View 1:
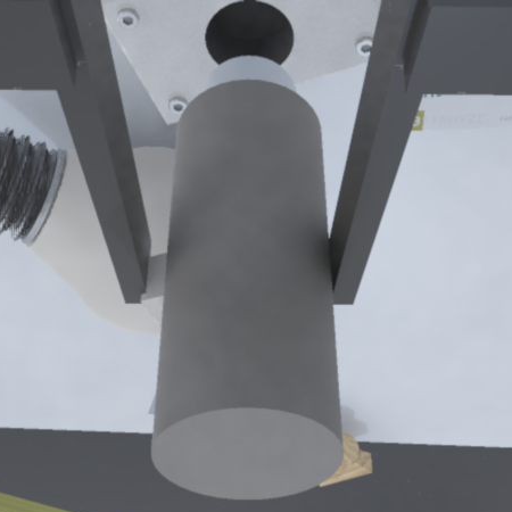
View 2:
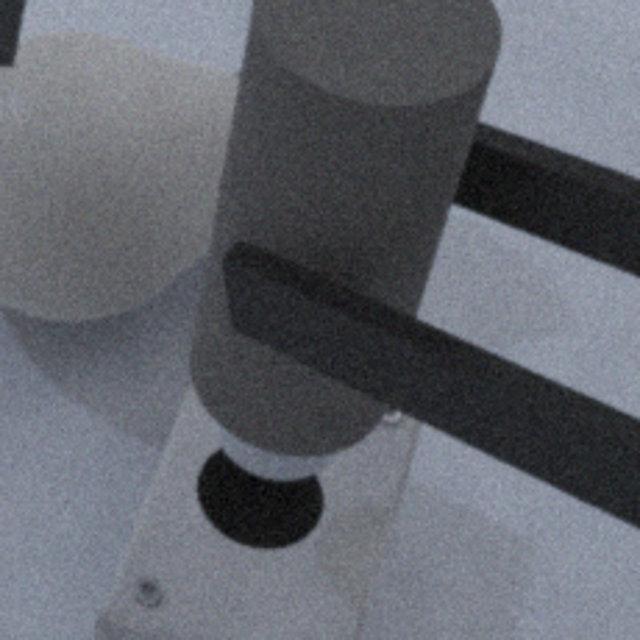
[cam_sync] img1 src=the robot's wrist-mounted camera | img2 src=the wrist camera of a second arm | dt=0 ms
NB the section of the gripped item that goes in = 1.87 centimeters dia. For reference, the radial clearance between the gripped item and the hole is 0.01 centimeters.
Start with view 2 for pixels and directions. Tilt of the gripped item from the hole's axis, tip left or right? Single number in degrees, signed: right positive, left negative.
0
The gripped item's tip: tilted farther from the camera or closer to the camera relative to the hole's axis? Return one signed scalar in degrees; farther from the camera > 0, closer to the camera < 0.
0
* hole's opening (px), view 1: (249, 39)
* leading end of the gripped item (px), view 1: (249, 93)
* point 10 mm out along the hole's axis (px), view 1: (249, 69)
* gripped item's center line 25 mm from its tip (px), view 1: (249, 181)
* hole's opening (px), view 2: (260, 493)
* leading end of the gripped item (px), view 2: (276, 426)
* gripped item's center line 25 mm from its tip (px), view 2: (302, 320)
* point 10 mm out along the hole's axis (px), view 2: (269, 456)
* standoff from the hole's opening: 17.6 mm
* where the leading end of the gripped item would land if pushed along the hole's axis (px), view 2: (259, 493)
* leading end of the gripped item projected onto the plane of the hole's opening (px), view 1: (249, 39)
